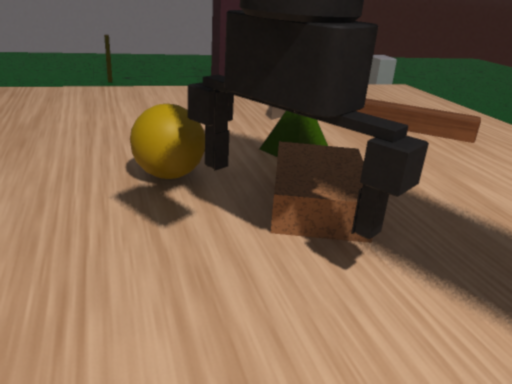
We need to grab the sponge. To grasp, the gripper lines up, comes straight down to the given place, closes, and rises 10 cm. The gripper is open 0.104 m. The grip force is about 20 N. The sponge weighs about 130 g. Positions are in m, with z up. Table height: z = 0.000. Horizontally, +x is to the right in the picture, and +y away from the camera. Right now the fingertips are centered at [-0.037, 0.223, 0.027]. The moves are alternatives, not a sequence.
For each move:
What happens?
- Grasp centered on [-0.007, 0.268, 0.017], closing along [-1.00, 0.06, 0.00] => It's held firmly, and lifts cleanly.
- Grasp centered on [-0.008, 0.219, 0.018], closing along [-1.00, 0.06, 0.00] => It's held firmly, and lifts cleanly.
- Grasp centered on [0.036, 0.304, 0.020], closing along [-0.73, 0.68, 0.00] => A finger catches its edge, and pushes it aside.
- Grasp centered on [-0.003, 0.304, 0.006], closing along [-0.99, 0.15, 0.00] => It's held firmly, and lifts cleanly.
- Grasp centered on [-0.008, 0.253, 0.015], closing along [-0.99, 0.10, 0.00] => It's held firmly, and lifts cleanly.
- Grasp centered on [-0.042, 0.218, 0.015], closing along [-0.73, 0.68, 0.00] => A finger catches its edge, and pushes it aside.
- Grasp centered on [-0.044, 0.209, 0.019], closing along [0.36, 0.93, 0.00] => A finger hits the sponge on the way in.
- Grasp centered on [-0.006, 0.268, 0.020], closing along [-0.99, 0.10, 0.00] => It's held firmly, and lifts cleanly.
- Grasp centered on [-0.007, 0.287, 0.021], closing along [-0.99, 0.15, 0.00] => It's held firmly, and lifts cleanly.
